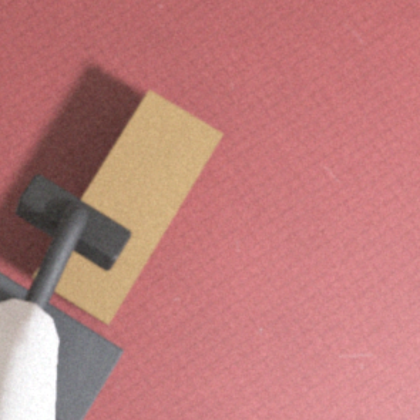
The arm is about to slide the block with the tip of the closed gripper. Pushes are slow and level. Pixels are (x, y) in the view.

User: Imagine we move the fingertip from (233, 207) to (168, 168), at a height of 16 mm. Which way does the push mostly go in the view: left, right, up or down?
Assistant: left

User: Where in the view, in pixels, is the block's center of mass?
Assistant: (127, 208)

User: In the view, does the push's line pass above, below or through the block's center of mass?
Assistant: Above it

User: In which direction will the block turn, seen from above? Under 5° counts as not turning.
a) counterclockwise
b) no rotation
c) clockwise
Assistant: a
